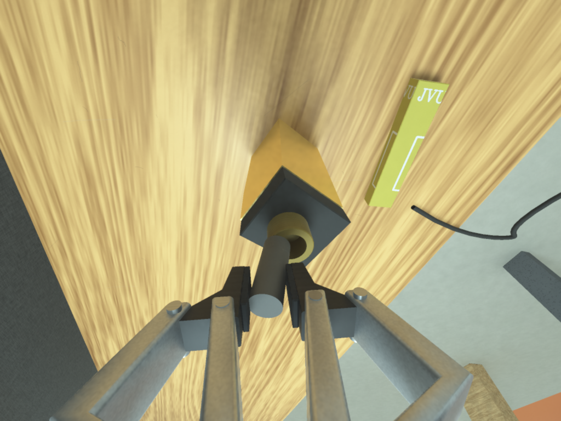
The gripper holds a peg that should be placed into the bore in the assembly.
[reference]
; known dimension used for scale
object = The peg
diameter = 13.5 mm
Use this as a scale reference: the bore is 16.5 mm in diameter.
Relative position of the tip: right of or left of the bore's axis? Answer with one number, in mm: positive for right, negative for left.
-7.0
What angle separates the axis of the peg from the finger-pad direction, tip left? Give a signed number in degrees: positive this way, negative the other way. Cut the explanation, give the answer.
-11.3
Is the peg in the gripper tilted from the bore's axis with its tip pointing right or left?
right
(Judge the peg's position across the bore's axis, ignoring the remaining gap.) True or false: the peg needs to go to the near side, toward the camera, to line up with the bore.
False
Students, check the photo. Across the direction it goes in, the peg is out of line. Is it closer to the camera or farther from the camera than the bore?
Closer
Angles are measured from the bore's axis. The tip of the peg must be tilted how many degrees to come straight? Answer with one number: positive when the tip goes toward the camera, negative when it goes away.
+2.1°
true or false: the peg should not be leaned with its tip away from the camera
true
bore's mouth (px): [291, 247]
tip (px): [277, 246]
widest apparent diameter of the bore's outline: 31 px
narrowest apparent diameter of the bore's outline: 24 px
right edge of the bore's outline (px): [306, 245]
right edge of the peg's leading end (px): [290, 245]
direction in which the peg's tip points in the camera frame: [0.11, -0.49, 0.86]
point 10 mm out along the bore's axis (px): [293, 260]
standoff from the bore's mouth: 1.5 mm
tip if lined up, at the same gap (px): [291, 249]
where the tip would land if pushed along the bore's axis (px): [277, 244]
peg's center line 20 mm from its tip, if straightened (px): [280, 275]
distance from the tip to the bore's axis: 7.8 mm
